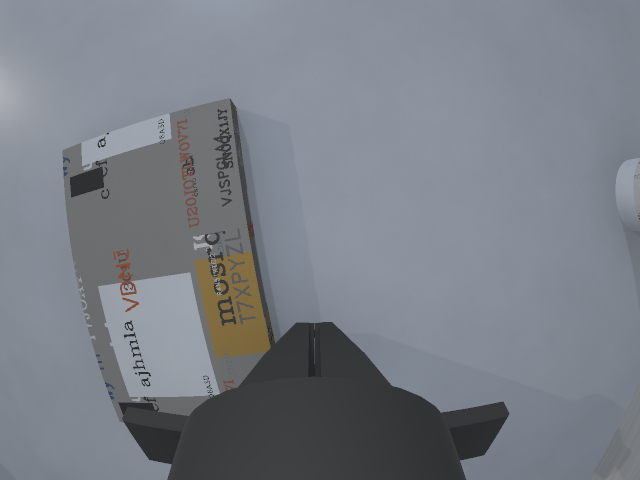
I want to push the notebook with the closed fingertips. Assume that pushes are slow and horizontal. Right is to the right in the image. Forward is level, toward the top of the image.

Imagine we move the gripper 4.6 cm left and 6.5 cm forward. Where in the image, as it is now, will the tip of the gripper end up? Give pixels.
[204, 177]

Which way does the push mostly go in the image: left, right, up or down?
up

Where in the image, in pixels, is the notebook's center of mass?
[160, 279]

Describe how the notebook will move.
It slides, and turns counterclockwise by about 15° (seen from above).
